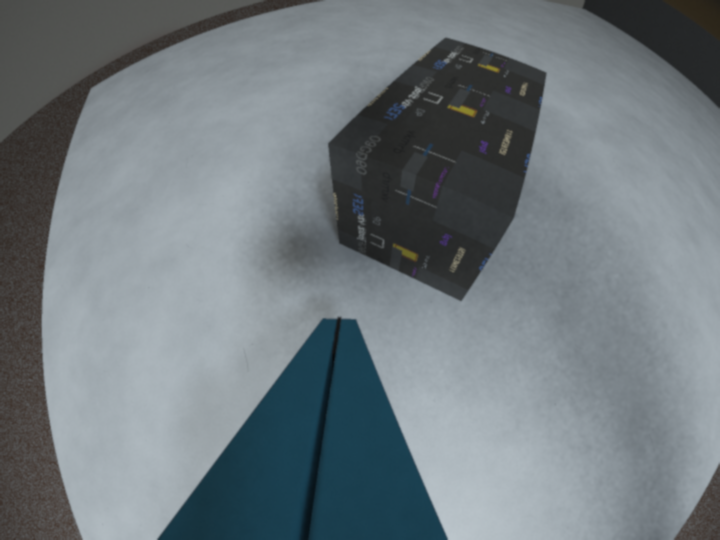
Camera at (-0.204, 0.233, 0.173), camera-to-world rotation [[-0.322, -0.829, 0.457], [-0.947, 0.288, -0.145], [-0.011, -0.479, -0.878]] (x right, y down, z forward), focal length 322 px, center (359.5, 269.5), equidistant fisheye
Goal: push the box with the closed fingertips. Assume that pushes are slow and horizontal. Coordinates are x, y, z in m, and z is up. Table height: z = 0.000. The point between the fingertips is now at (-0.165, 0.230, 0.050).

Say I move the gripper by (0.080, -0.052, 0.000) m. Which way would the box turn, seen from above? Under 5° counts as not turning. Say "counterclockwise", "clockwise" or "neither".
clockwise

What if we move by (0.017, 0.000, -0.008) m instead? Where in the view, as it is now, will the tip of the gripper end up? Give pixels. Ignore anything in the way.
(329, 304)

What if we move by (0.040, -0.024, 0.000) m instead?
(365, 239)

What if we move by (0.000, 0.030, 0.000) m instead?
(268, 356)

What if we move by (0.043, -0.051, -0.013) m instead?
(411, 235)
